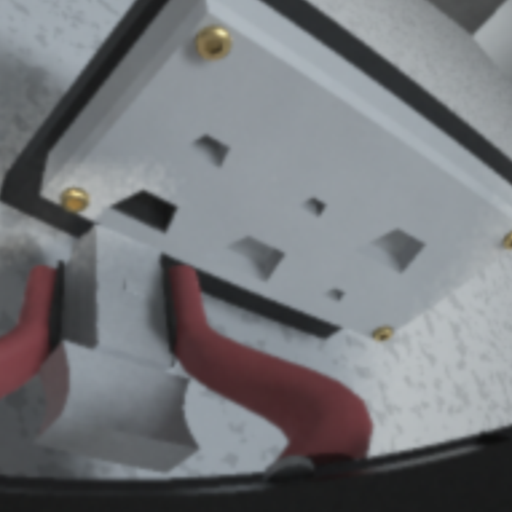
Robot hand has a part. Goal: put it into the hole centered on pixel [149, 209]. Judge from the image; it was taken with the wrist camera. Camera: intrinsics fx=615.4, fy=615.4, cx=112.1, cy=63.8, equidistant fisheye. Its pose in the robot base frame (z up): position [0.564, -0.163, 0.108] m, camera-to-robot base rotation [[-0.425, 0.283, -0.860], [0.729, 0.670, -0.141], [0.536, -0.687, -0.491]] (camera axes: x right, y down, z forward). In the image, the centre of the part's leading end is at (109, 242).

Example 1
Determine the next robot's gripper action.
Tilt the part's rear end 5.3° to the left and 7.6° away from the viewer, pivoting on its tip. Roll it 2.7° clockwise, as seen from its rear end. Shift the part 7 mm to the right and 2 mm away from the viewer. Then slide it straight in.
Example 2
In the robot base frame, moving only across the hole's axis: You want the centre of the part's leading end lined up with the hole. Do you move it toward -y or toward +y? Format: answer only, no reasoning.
+y
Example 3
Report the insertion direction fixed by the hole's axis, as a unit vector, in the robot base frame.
[-0.90, -0.44, 0.00]
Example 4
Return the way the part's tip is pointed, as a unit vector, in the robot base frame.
[-0.88, -0.44, -0.16]
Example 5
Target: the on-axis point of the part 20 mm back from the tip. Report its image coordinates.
(112, 323)
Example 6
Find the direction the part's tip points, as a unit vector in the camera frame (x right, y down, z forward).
[-0.03, -0.43, 0.90]
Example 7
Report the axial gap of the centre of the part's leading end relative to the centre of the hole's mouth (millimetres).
11 mm
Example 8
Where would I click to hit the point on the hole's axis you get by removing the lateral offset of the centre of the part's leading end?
(147, 250)
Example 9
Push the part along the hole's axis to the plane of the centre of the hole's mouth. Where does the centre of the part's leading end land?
(113, 201)
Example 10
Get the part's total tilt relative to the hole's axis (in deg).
9.2°
